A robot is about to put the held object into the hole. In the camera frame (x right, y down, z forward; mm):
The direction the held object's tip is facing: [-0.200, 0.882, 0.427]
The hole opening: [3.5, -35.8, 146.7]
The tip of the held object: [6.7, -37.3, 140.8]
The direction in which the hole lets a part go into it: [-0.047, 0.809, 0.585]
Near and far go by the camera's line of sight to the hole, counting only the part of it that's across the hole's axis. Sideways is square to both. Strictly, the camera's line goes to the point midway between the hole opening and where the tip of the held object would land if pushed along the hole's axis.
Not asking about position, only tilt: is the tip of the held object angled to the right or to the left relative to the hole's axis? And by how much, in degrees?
left, 8°
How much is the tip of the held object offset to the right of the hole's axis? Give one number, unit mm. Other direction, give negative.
3
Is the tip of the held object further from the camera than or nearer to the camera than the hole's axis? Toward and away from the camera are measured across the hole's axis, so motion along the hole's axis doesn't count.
nearer
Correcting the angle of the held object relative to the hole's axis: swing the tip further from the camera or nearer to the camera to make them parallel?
further
